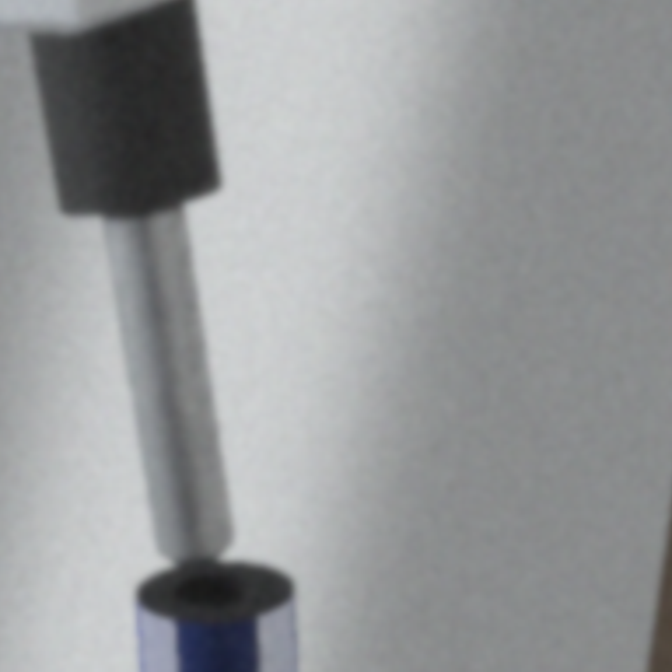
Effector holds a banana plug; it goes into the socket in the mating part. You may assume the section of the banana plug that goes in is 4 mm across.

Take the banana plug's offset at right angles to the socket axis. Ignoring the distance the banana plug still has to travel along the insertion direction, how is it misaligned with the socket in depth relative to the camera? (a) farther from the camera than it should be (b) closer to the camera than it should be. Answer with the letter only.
b
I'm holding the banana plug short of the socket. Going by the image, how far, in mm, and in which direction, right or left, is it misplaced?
0.8 mm, left
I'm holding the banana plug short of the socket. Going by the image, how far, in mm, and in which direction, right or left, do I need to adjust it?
0.8 mm, right
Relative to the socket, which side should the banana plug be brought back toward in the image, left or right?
Right
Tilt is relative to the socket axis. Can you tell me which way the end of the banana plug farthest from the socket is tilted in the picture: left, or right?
Left
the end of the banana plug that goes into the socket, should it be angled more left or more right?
left
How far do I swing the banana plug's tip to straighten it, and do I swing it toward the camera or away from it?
1.9°, away from the camera
